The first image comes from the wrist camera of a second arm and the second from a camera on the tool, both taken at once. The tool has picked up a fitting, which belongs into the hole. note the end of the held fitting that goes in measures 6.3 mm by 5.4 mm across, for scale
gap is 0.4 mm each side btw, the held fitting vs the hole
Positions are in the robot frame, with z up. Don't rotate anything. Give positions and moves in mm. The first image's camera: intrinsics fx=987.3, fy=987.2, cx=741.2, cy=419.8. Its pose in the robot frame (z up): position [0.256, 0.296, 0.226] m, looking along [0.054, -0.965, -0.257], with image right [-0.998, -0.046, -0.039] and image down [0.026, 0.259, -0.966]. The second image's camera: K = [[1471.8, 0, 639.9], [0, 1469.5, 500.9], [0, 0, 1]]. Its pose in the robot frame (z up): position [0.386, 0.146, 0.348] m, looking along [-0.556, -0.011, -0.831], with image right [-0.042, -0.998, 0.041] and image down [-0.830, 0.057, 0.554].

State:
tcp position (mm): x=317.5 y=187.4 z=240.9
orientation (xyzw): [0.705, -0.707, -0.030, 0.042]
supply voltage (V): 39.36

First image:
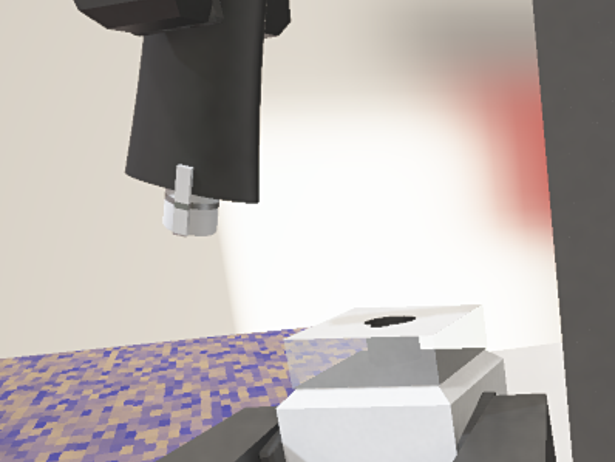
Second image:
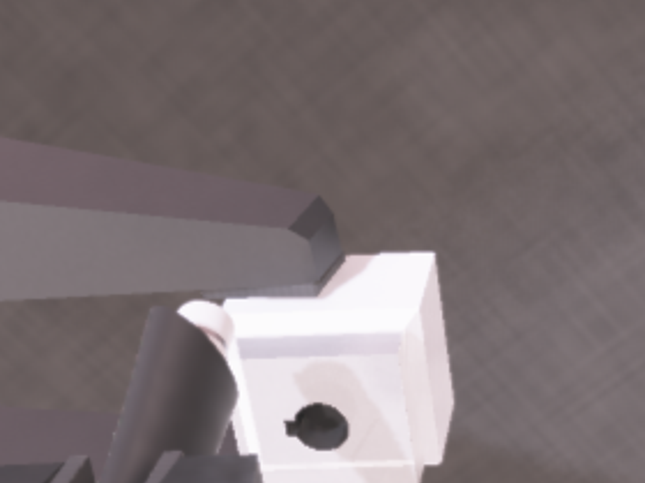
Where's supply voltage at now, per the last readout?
39.36 V
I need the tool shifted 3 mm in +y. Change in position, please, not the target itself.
x=0.0 y=3.0 z=0.0
